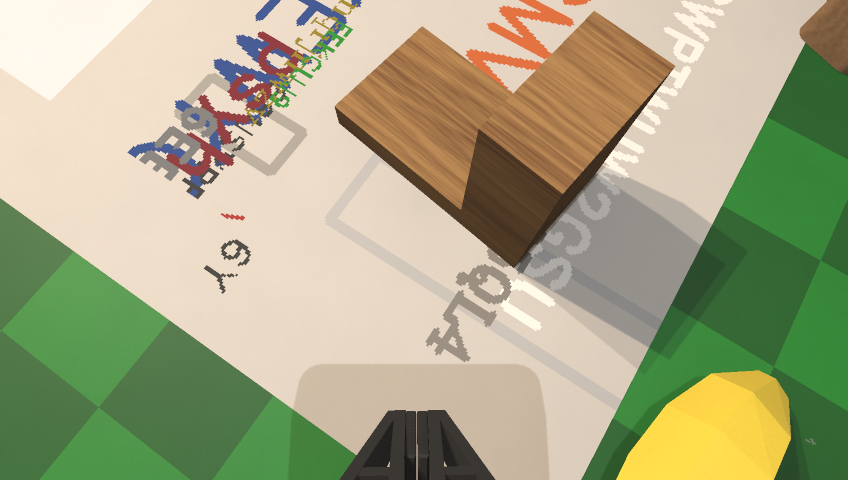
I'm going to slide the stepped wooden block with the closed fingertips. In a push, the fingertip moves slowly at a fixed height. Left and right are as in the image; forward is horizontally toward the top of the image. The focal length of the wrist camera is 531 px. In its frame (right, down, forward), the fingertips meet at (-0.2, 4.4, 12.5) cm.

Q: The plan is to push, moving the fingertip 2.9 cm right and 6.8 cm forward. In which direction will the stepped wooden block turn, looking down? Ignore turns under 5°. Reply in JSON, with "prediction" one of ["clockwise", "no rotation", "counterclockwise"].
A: {"prediction": "counterclockwise"}
